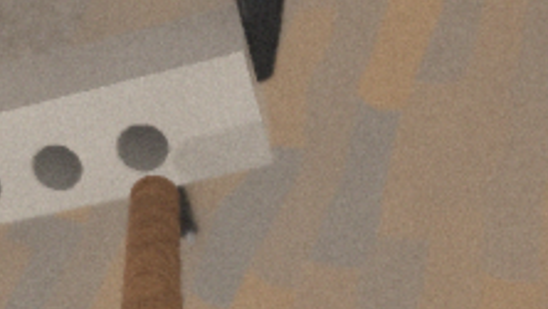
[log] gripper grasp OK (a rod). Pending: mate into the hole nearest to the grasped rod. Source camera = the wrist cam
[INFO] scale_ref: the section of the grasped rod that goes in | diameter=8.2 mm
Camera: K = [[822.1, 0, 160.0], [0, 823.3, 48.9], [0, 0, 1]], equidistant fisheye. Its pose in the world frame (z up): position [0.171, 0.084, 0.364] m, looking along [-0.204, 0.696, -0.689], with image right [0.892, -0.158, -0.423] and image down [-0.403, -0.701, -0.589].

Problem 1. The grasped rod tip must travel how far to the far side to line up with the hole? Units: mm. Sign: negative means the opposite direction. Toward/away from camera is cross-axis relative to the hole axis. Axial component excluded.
-3.7
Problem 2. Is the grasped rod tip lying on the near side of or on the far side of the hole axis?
Far side
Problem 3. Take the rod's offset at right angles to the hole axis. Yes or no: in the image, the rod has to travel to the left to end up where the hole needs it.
Yes
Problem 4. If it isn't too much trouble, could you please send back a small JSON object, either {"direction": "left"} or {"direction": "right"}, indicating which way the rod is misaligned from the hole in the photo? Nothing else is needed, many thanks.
{"direction": "right"}
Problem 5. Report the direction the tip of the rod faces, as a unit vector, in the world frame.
[-0.06, 0.88, -0.47]
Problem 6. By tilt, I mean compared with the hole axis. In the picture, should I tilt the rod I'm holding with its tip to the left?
No
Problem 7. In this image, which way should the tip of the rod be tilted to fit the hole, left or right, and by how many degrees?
Right, 4 degrees
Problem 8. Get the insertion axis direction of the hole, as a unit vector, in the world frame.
[0.00, 0.87, -0.50]
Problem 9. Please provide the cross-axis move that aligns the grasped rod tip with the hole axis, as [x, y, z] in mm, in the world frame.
[-0.5, 2.5, 4.3]
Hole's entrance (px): (142, 149)
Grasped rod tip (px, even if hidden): (154, 194)
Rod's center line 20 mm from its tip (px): (152, 258)
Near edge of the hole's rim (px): (147, 125)
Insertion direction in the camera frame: [0.08, -0.31, 0.95]
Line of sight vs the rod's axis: 28°
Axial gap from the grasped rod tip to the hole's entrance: 8.7 mm
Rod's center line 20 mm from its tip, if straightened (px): (142, 258)
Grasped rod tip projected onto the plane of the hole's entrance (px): (158, 171)
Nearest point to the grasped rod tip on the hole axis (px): (137, 171)
